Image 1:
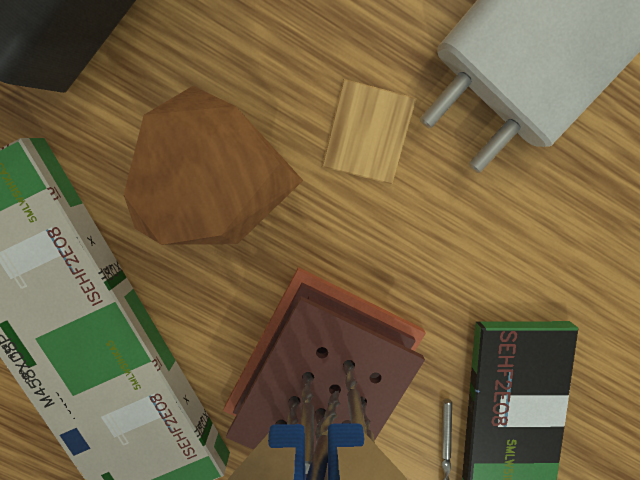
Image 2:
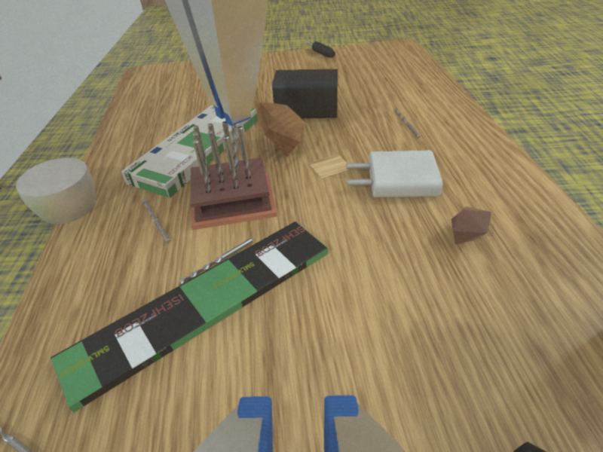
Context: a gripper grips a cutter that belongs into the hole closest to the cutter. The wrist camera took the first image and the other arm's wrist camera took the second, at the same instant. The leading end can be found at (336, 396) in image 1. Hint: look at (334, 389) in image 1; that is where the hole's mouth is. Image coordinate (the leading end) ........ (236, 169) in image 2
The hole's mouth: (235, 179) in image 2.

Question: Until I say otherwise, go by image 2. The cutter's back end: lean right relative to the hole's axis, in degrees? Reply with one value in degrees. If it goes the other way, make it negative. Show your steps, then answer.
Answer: Leading end at (236, 169)
20 mm back along its center line: (234, 139)
If it were straight, that would be at (231, 142)
The difference has a component of 4.0 px right
At about 1.65 px/mm, that's 4.0 / 1.65 = 2.4 mm
Its back end leans asin(2.4 / 20) = 7° that way, so its leading end points left
=> +7
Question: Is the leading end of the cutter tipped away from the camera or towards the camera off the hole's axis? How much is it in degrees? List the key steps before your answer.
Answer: If it were straight, the cutter would be seen about 56° from end-on
It's seen about 69° from end-on
Its back end leans 69 - 56 = 13° away from the camera, so its leading end points towards the camera
=> towards, 13°
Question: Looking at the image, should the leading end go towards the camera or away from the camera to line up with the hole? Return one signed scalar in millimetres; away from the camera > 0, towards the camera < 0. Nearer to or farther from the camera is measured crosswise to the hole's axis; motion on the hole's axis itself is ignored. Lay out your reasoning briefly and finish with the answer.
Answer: Image 2: leading end at (236, 169), hole at (235, 179)
Image 1: leading end at (336, 396), hole at (334, 389)
Let g be the gap along the axis, d the offset away from image 2's camera, and s the offset to the right in image 2
s ≈ 2.0 mm
In image 2 it looks 6.0 mm out along the axis: 0.82 g + 0.57 d = 6.0
In image 1 it looks 0.2 mm across the axis (right is positive): -0.87 d + 0.5 s = 0.2
Solving: g = 6.7 mm, d = 0.9 mm
=> -0.9
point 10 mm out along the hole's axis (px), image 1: (336, 410)
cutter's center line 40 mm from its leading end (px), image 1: (316, 475)
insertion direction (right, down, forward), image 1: [-0.01, -0.23, 0.97]
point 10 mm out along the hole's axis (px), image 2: (232, 166)
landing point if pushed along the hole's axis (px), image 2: (237, 178)
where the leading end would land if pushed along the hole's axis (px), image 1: (335, 382)
